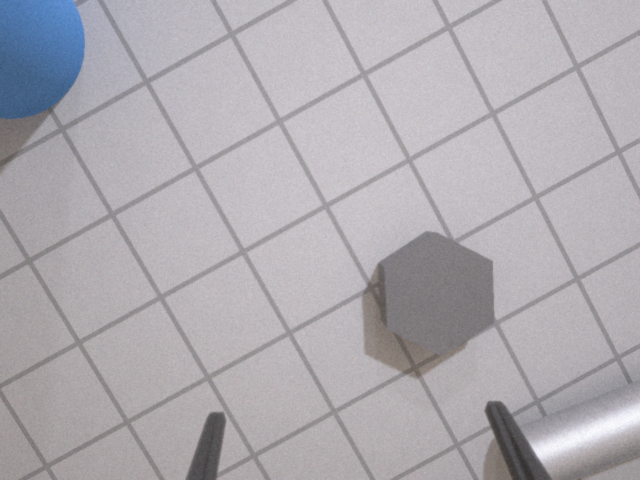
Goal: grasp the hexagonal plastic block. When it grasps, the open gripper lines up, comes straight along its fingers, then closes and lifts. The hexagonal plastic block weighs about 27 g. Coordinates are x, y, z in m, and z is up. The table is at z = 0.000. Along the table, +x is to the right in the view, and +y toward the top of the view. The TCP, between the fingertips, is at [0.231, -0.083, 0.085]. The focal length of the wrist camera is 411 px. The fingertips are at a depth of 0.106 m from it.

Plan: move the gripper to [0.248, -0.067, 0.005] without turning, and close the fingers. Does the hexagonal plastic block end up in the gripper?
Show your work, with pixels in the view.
Open fingertips: [301, 295] and [449, 290]
Their height above the table: 0.005 m
Way in: a finger hits the hexagonal plastic block at [460, 316].
Answer: No
